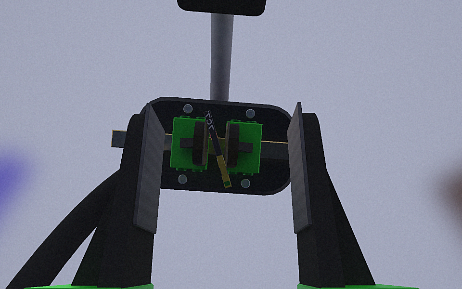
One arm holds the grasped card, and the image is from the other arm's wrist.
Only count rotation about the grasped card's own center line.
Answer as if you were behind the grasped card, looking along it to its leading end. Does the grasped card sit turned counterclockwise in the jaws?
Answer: No
